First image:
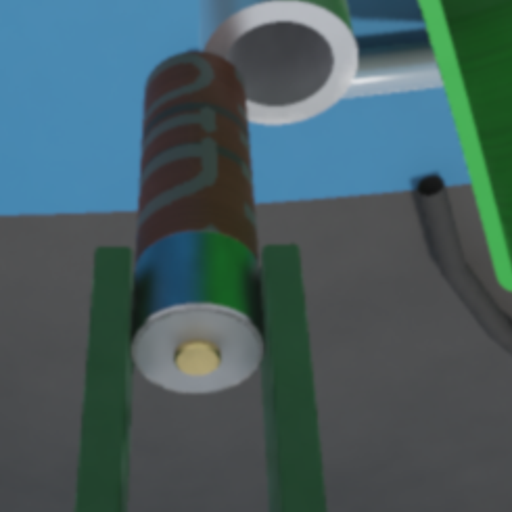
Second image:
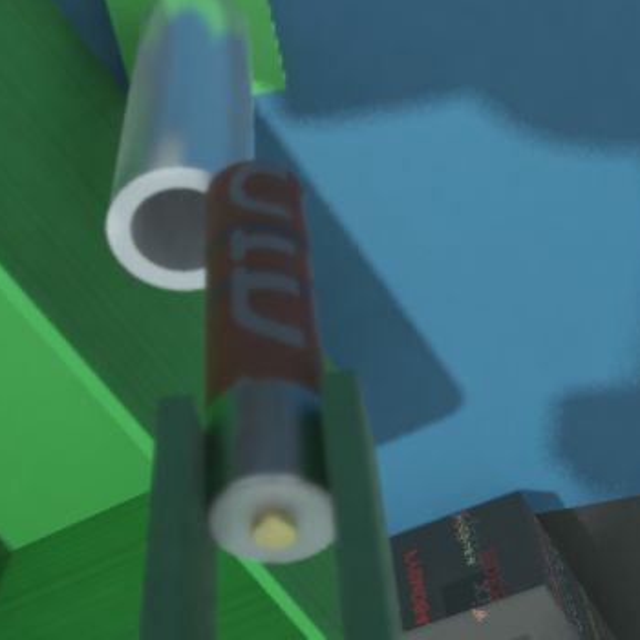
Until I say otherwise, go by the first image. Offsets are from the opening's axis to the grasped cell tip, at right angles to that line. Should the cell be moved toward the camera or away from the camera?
toward the camera
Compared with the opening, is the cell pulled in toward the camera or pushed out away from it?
Pushed out
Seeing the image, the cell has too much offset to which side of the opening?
The left
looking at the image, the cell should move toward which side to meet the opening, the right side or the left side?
the right side
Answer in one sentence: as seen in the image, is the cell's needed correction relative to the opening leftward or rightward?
Its needed correction is rightward.
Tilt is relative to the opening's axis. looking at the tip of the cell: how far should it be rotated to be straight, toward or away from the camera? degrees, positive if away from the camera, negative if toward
-5°
